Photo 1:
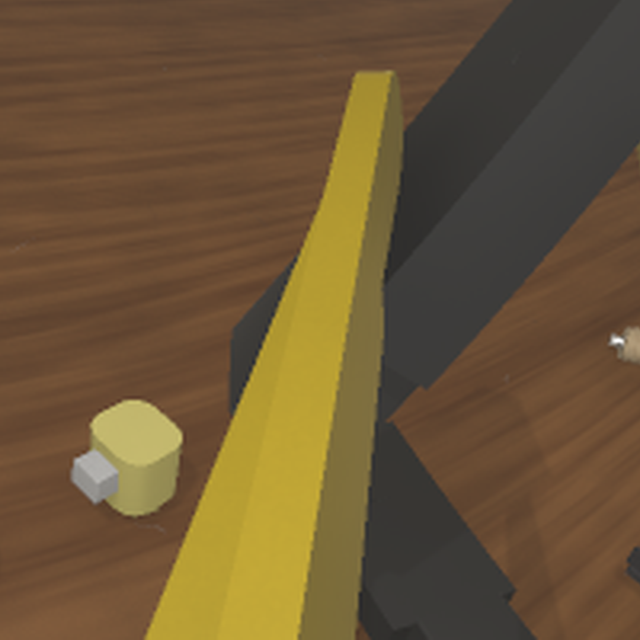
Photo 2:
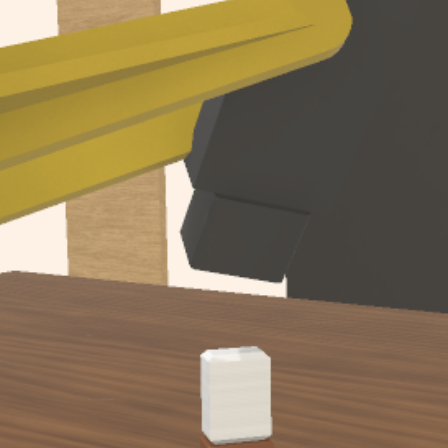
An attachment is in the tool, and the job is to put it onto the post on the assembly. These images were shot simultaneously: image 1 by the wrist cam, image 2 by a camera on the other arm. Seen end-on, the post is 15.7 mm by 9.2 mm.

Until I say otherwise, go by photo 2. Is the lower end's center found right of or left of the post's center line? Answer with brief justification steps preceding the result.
Lower end at (230, 257), post at (235, 350)
Gap along the axis ≈ 23.5 mm
Pushed straight on, it lands at (231, 350)
Its miss has a component of 3.4 px left
Scale that way ≈ 3.99 px/mm
Offset = 3.4 / 3.99 = 0.9 mm
So: Left
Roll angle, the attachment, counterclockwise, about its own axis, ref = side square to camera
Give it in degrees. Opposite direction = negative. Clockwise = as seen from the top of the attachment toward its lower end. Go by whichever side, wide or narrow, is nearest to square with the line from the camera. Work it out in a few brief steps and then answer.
Across its lower end, its midline runs from (184, 249) to (274, 265)
Square to the camera, that would run from (184, 240) to (275, 274)
So it's rolled about 22° counterclockwise
So: 22
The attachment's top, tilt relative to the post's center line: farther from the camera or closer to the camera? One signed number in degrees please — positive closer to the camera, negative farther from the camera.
23
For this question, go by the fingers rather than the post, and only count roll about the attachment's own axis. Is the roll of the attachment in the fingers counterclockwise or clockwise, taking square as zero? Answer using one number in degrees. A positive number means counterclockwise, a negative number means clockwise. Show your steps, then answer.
Across its lower end, its midline runs from (184, 249) to (274, 265)
Square in the fingers, that would run from (184, 240) to (275, 273)
So it's rolled about 20° counterclockwise
So: 20
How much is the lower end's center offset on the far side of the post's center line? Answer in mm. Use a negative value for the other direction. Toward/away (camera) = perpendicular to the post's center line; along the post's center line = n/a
0.6
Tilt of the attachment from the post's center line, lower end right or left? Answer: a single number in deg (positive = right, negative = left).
-19
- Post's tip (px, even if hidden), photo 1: (262, 494)
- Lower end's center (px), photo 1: (279, 399)
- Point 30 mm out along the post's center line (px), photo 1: (293, 365)
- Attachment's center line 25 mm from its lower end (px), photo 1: (390, 276)
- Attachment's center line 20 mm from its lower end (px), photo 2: (256, 188)
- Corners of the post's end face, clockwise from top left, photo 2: (207, 349), (256, 346), (263, 351), (213, 355)
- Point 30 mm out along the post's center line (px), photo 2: (233, 231)
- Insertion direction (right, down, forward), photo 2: [0.01, 0.99, 0.16]
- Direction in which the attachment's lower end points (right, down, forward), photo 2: [-0.32, 0.81, 0.50]
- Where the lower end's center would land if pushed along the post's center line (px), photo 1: (256, 496)
